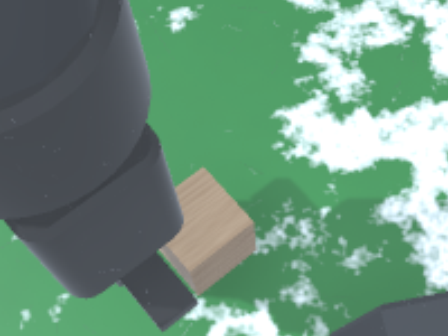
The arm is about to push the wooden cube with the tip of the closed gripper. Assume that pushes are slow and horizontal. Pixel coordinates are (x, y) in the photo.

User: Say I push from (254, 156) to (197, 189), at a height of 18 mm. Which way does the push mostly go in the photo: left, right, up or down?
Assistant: left

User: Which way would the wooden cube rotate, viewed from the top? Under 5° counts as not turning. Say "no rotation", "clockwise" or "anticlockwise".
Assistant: anticlockwise
